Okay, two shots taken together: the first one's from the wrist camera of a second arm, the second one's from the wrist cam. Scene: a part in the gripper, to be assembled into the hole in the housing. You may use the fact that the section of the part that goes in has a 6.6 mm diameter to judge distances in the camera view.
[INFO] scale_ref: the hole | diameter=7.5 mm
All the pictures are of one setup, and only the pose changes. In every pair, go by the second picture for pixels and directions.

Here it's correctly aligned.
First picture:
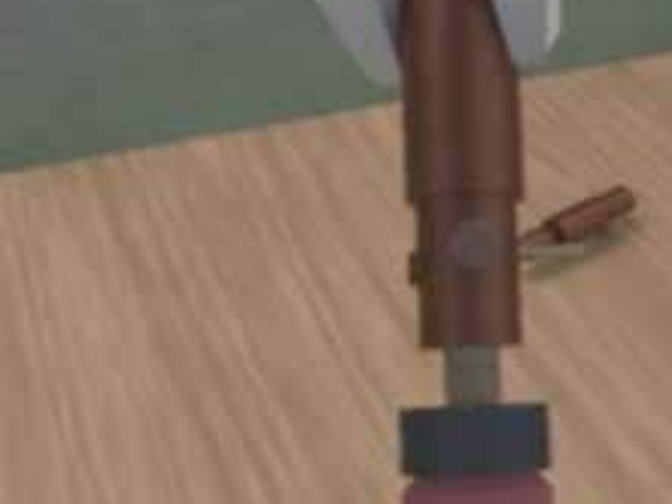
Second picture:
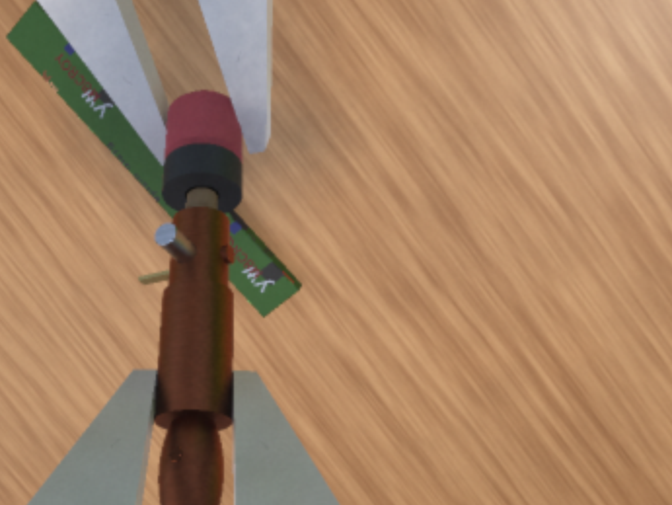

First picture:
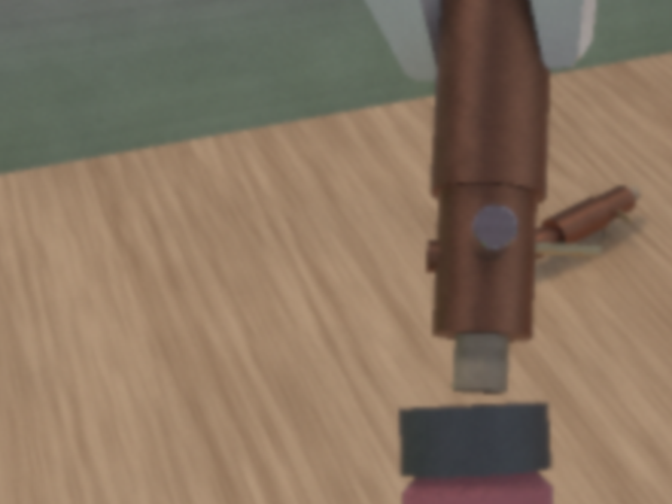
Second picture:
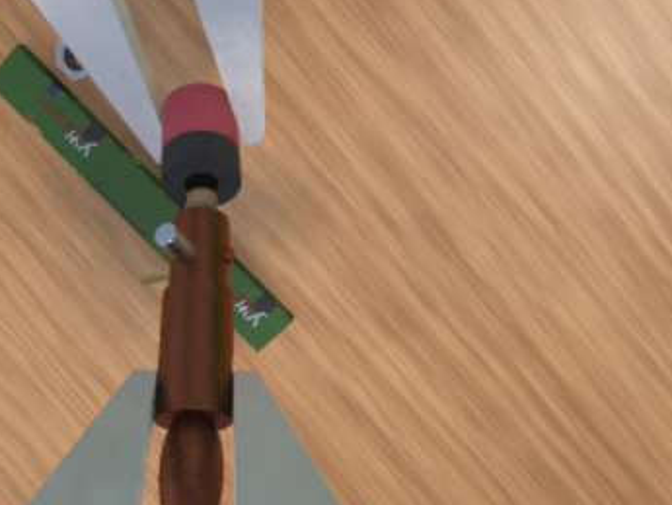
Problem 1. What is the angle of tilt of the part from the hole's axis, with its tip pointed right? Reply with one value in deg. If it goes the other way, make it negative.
3.0

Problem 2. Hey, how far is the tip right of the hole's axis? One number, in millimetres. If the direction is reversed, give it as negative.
0.1

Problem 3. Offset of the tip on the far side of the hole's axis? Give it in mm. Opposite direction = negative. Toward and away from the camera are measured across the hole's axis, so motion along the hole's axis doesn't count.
2.3
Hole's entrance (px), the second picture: (201, 183)
